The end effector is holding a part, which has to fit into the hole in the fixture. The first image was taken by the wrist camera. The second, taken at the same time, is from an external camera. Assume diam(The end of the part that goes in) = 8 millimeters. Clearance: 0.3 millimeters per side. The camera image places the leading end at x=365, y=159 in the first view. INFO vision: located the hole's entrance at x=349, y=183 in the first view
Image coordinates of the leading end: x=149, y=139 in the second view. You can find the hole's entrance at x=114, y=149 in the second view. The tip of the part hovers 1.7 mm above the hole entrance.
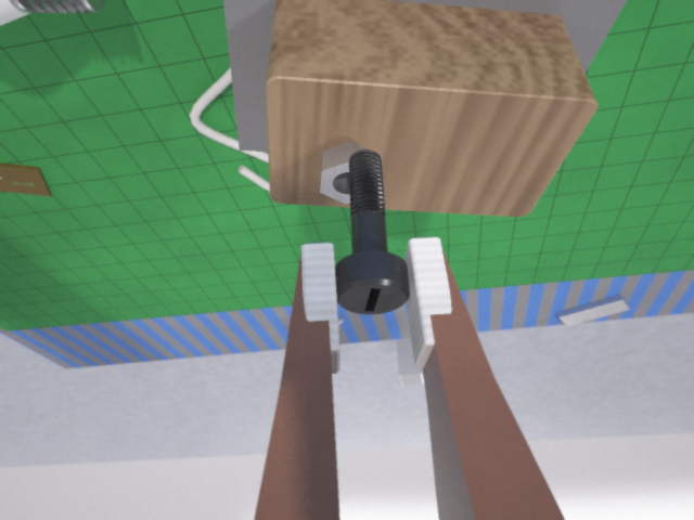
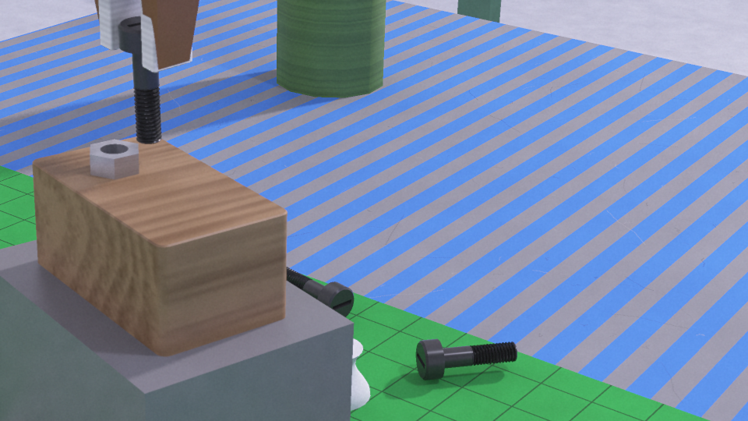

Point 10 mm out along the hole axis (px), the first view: x=349, y=213
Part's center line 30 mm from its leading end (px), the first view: x=370, y=268
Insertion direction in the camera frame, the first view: [0.00, -0.83, 0.55]
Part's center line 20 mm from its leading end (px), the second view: x=146, y=78
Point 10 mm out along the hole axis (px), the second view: x=113, y=118
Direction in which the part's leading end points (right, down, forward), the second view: [-0.02, 0.90, 0.43]
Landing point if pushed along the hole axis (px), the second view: x=149, y=144
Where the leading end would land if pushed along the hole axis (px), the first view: x=364, y=154
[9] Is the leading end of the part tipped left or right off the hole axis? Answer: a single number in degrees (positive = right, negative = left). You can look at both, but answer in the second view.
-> 1
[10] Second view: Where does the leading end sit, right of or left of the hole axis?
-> Right
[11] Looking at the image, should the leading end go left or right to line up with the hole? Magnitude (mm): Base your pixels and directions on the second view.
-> Left, 10.6 mm
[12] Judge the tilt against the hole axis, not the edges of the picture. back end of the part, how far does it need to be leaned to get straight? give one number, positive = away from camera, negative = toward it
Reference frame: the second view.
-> +2°
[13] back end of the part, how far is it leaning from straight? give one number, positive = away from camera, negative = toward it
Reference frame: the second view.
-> -2°
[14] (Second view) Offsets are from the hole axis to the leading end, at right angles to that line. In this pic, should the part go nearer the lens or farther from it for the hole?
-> Nearer
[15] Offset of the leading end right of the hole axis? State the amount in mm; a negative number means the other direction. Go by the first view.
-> 4.1
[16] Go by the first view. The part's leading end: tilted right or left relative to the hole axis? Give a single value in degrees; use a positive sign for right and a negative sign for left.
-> -1
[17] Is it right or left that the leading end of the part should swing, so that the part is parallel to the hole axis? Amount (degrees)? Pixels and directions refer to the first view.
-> Right, 1°
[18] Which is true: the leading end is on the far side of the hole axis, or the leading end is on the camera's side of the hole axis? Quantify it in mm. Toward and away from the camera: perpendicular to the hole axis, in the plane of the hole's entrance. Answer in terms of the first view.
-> Camera's side, 10.2 mm
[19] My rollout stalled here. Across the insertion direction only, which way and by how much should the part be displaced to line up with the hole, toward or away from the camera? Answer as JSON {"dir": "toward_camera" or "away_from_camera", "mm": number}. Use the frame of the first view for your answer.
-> {"dir": "away_from_camera", "mm": 10.2}
